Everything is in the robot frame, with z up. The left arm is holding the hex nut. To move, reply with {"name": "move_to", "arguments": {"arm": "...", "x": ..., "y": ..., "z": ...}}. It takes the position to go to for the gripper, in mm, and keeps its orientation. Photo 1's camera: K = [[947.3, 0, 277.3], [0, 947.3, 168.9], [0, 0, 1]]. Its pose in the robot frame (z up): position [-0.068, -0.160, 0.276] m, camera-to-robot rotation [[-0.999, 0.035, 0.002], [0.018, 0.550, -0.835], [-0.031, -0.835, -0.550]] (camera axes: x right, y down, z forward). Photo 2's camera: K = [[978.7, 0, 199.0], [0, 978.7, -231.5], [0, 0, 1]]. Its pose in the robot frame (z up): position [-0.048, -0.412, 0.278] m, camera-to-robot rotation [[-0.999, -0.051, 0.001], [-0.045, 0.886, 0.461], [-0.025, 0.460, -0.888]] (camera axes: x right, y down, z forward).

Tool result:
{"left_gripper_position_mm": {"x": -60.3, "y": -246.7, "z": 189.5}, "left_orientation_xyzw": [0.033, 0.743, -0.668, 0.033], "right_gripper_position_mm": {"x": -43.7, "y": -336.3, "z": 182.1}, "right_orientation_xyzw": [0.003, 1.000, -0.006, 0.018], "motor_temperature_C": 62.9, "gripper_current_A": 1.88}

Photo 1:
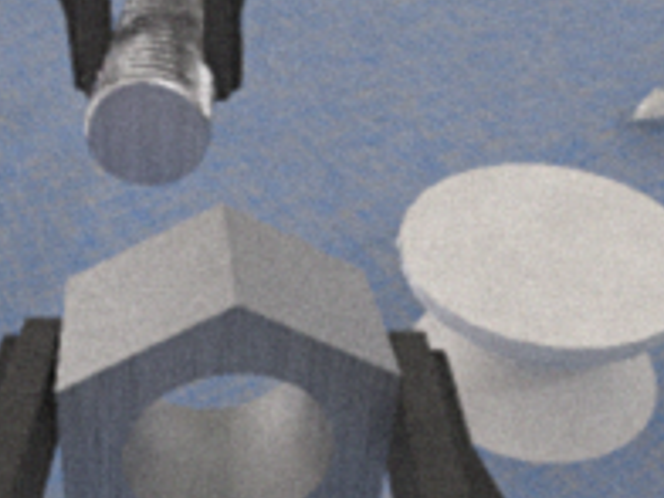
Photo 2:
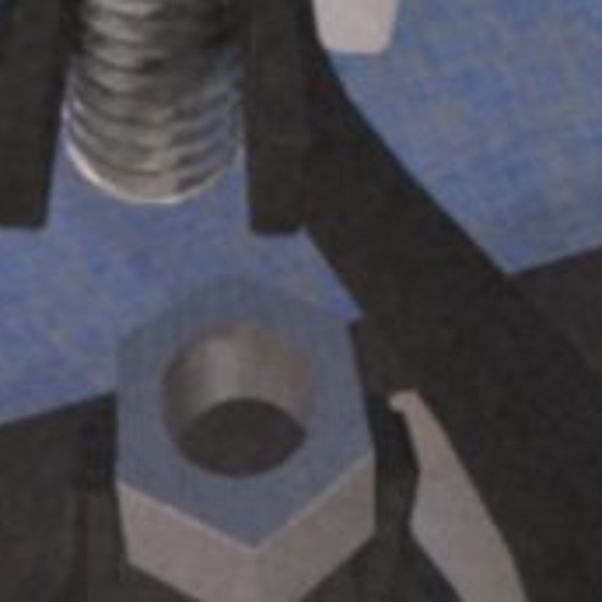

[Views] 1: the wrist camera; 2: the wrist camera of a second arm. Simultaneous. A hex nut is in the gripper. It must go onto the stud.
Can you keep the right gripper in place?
{"name": "move_to", "arguments": {"arm": "right", "x": -43.7, "y": -336.3, "z": 182.1}}
